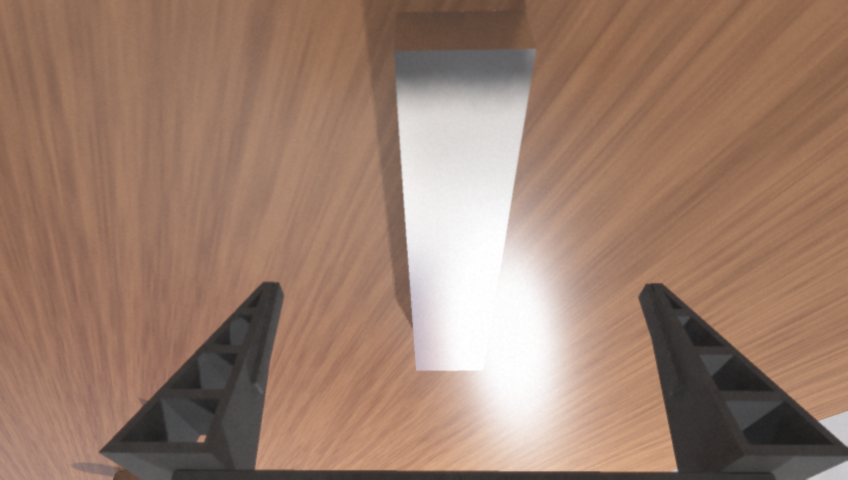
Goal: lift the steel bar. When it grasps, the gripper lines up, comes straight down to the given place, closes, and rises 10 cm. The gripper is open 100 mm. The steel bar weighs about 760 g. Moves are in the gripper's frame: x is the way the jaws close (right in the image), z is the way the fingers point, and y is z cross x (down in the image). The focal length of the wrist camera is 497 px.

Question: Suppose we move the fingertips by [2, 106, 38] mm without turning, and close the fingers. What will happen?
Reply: It swings in the fingers, since they grip too far from its center of mass.
